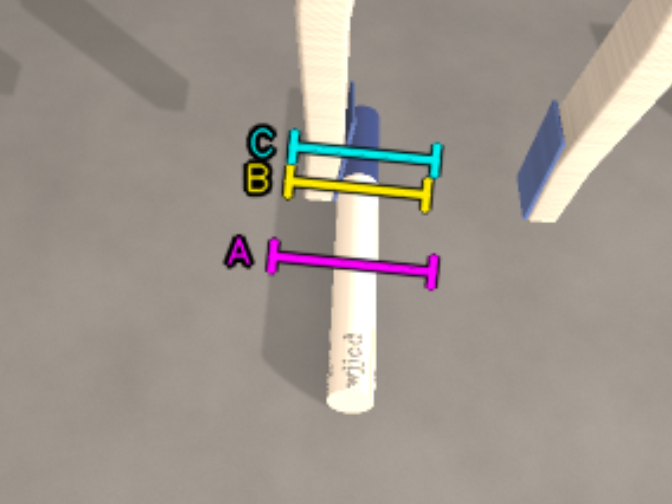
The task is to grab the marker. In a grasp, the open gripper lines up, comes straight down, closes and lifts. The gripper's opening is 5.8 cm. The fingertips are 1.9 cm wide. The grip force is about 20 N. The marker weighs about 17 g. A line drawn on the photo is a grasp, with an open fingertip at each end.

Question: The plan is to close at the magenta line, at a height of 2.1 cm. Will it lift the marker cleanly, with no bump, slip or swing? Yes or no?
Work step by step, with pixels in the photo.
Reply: Open fingertips: (272, 256) and (432, 272)
Way in: clear.
Between the pads: nothing. They close 0.5 cm short of it.
Answer: No
